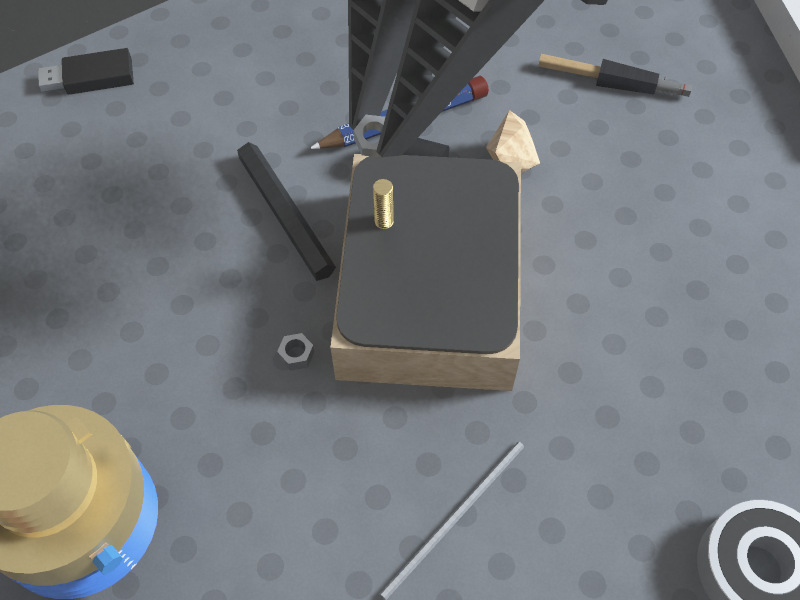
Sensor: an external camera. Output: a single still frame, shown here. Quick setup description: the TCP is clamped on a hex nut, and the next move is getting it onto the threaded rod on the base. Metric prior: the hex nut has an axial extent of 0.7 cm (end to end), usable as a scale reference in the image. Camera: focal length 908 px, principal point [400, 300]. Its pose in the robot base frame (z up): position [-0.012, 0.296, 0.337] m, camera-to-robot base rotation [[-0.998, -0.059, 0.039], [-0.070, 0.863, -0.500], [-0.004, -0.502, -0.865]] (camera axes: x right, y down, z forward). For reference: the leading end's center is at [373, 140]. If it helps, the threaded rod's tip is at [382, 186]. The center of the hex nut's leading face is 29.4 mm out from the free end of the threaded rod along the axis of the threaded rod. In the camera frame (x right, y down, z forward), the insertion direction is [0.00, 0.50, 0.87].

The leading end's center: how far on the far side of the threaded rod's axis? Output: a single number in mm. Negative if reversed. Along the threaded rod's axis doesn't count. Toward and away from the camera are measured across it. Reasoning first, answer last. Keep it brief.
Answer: Leading end at [373, 140], threaded rod at [382, 186]
Gap along the axis ≈ 29.4 mm
Pushed straight on, it lands at [375, 190]
Its miss has a component of 3.1 px nearer to the camera
Scale that way ≈ 2.07 px/mm
Offset = 3.1 / 2.07 = 1.5 mm
Answer: -1.5

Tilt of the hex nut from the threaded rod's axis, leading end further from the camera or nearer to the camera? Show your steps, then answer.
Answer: Leading end at [373, 140]
10 mm back along its center line: [374, 128]
If it were straight, that would be at [372, 121]
The difference has a component of 6.2 px nearer to the camera
At about 2.2 px/mm, that's 6.2 / 2.2 = 2.8 mm
Its rear end leans asin(2.8 / 10) = 16° that way, so its leading end points further from the camera
Answer: further

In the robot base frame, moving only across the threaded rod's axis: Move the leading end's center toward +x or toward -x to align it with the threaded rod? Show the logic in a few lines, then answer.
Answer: Move to the right ≈ 2.7 mm, along [-0.99, -0.11, 0.00]
Move further from the camera ≈ 1.5 mm, along [0.11, -0.99, 0.00]
x: 2.7 × -0.99 + 1.5 × 0.11 = -2.5 mm
Answer: -x

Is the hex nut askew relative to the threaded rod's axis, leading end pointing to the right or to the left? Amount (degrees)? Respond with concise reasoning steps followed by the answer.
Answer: Leading end at [373, 140]
10 mm back along its center line: [374, 128]
If it were straight, that would be at [372, 121]
The difference has a component of 1.8 px to the right
At about 2.87 px/mm, that's 1.8 / 2.87 = 0.6 mm
Its rear end leans asin(0.6 / 10) = 3° that way, so its leading end points to the left
Answer: 3° left

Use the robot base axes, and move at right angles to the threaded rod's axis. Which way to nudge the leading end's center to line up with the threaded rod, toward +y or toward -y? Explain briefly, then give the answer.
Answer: Move to the right ≈ 2.7 mm, along [-0.99, -0.11, 0.00]
Move further from the camera ≈ 1.5 mm, along [0.11, -0.99, 0.00]
y: 2.7 × -0.11 + 1.5 × -0.99 = -1.8 mm
Answer: -y

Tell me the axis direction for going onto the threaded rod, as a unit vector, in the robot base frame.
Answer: [0.00, 0.00, -1.00]

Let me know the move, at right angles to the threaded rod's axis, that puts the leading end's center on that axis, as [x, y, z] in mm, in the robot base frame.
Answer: [-2.6, -1.8, 0.0]

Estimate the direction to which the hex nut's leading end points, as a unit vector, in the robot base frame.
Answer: [0.09, -0.27, -0.96]
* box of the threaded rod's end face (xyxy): [373, 178, 392, 194]
